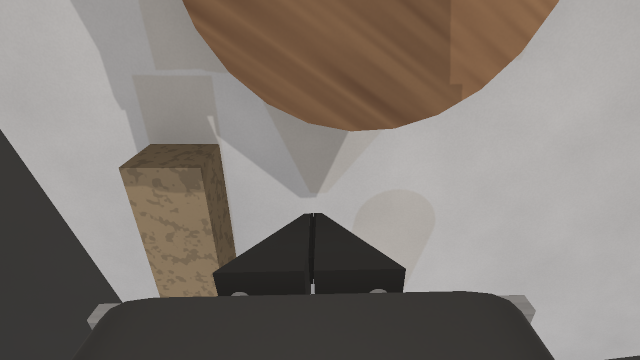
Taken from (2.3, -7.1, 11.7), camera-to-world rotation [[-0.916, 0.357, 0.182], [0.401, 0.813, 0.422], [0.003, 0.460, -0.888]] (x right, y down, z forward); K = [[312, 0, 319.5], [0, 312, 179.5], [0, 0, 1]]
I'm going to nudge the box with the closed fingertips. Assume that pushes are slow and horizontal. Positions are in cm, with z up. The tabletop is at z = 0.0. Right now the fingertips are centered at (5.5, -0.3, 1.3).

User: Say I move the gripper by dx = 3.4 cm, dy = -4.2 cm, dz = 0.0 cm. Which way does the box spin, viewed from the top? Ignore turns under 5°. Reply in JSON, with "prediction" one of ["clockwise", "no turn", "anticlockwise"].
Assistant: {"prediction": "anticlockwise"}

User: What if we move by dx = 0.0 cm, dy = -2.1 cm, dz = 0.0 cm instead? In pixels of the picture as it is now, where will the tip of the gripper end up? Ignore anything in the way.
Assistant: (291, 184)

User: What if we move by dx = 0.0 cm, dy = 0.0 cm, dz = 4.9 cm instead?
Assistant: (311, 333)

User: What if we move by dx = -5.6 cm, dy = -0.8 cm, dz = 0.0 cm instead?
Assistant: (444, 158)
